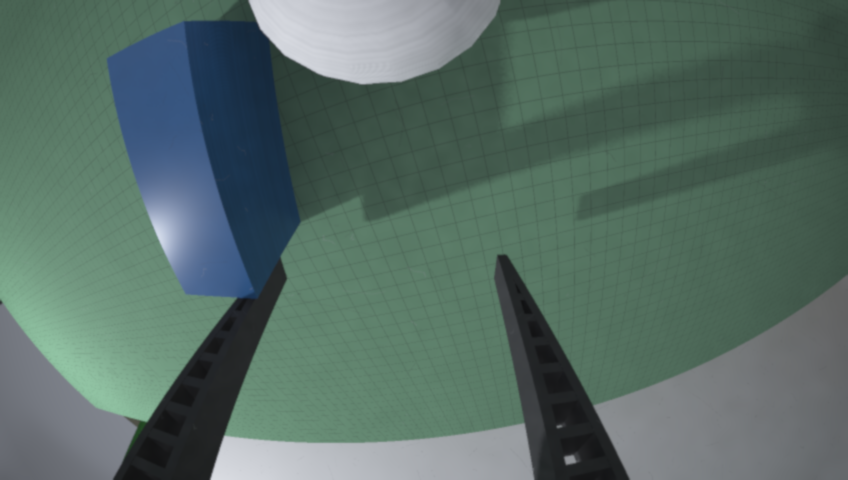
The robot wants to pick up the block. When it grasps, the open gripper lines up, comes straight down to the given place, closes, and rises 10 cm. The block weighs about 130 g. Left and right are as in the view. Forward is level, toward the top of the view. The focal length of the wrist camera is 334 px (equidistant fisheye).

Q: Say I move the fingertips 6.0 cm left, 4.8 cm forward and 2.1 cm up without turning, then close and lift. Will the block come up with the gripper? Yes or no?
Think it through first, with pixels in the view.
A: Open fingertips: (107, 191) and (299, 167)
Their height above the table: 4.4 cm
Way in: clear.
The fingers overlap it by 0.6 cm from their tips.
Width at the pads: 3.2 cm
Once gripped, the pads press on it head-on.
Weight: about 130 g
Center of mass: (214, 154), 0.2 cm horizontally from the middle of where it's gripped
The pads can hold that.
Answer: Yes
